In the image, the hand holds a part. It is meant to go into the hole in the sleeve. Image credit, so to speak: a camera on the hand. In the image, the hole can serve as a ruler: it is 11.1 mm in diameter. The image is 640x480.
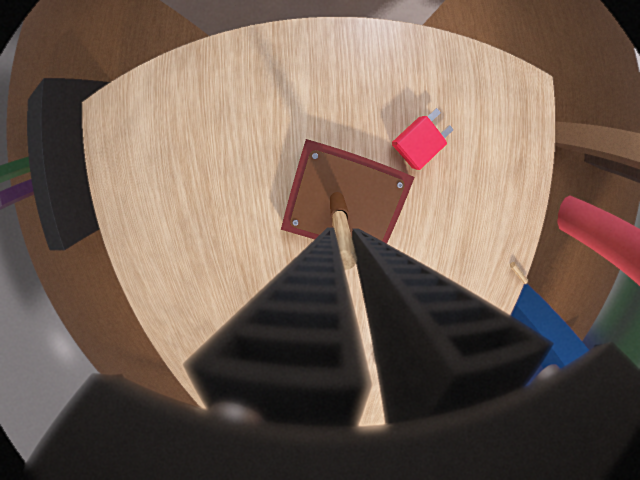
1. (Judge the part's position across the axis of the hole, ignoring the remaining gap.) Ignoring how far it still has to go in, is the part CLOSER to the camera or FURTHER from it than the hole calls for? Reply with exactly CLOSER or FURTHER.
CLOSER
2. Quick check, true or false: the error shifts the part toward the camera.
True
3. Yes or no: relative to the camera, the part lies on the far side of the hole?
No
